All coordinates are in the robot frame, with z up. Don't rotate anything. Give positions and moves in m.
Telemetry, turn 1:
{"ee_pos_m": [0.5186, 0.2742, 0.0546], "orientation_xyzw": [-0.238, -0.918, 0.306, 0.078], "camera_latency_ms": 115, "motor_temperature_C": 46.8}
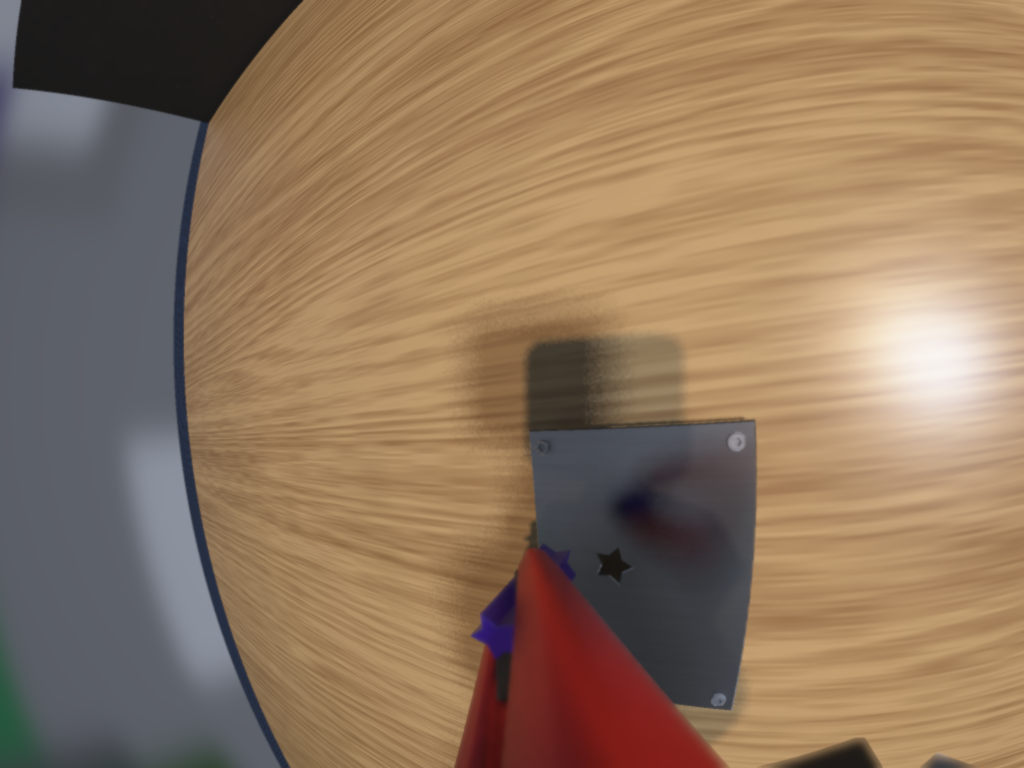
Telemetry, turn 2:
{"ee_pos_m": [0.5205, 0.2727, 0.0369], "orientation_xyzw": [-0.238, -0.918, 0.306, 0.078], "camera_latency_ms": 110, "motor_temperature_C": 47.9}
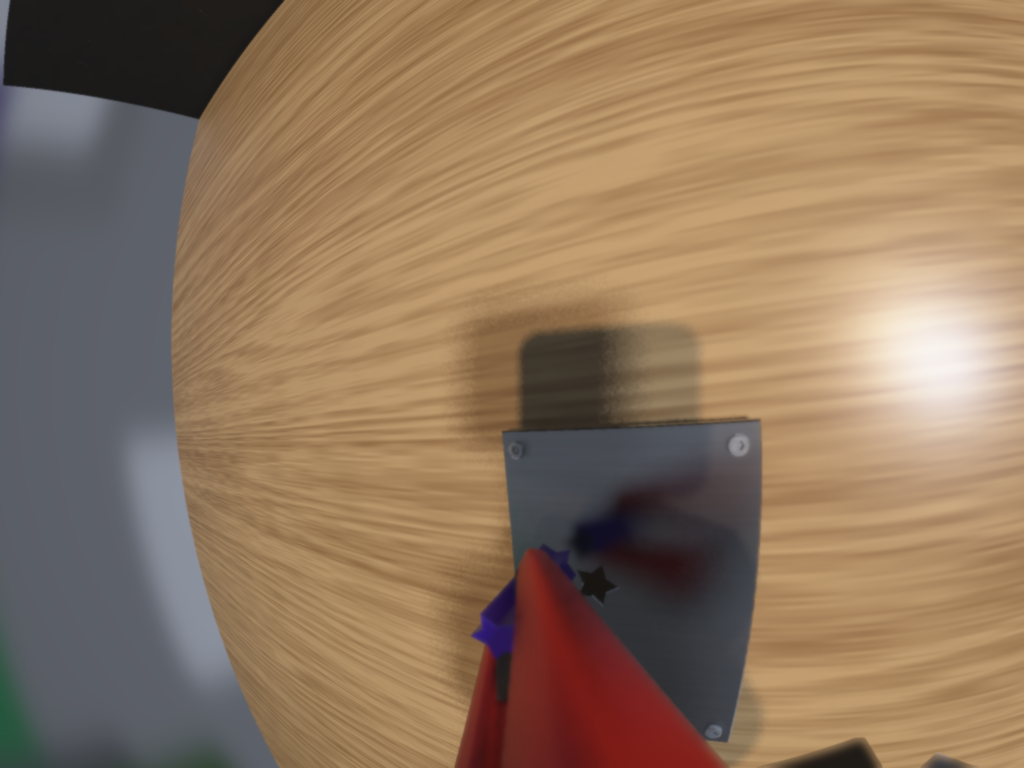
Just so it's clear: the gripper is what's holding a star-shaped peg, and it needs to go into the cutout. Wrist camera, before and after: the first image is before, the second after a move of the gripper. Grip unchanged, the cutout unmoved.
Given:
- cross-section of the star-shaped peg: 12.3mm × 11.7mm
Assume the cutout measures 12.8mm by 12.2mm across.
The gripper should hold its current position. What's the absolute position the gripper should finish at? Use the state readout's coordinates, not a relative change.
[0.5205, 0.2727, 0.0369]
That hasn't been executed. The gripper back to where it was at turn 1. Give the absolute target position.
[0.5186, 0.2742, 0.0546]
